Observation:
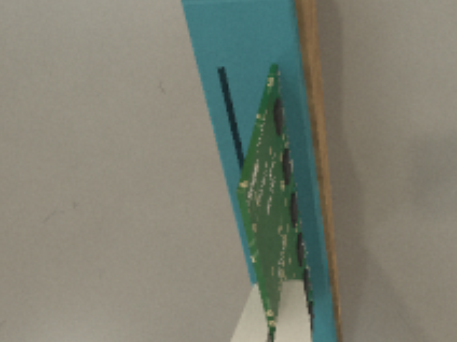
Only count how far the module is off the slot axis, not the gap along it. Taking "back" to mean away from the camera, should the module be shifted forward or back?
back
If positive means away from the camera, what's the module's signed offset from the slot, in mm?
-5 mm
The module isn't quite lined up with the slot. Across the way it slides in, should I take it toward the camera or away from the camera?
away
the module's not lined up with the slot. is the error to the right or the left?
to the right
